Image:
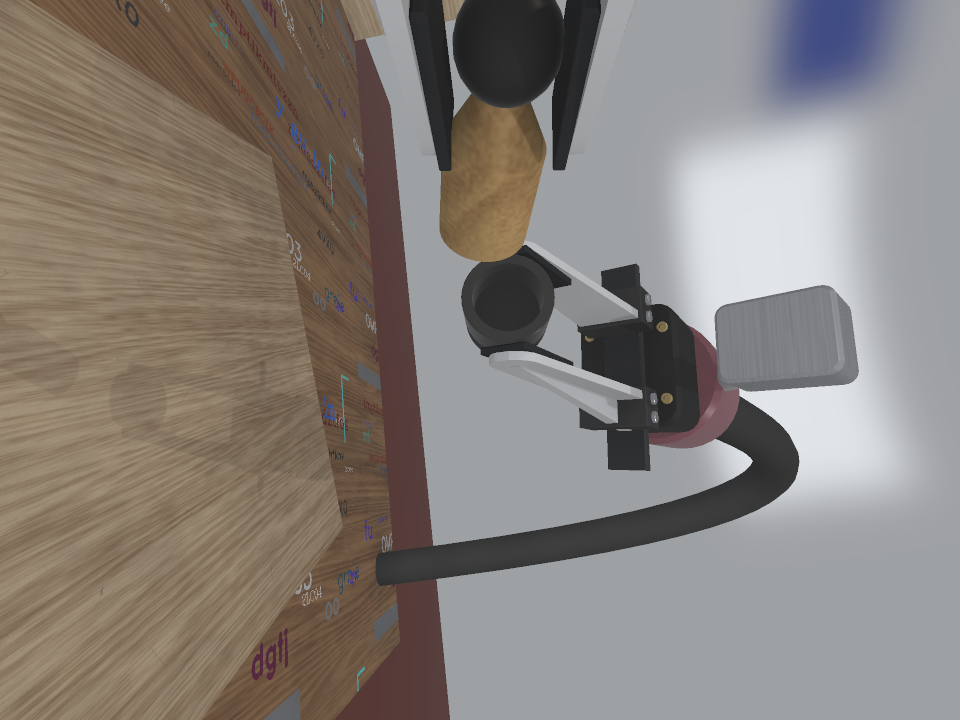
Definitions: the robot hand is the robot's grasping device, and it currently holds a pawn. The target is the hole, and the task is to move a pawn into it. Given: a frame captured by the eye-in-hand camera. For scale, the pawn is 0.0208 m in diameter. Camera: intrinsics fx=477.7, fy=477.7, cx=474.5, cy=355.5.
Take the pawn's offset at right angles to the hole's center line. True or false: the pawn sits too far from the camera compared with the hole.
True
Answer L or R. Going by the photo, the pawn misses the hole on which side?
L
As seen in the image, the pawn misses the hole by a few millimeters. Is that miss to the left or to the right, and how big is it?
To the left, 6.5 mm
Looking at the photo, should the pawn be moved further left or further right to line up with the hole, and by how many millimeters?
Further right, 6.5 mm
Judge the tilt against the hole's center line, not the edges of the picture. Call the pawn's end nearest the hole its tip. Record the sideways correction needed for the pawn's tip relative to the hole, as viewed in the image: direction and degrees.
Right, 8°
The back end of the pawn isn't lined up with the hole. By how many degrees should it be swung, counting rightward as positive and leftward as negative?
-8°
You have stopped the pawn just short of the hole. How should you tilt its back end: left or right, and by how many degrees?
Left, 8°
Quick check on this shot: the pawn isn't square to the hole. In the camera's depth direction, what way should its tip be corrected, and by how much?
Away from the camera, 19°
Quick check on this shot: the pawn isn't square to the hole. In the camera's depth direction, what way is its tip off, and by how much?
Toward the camera, 19°
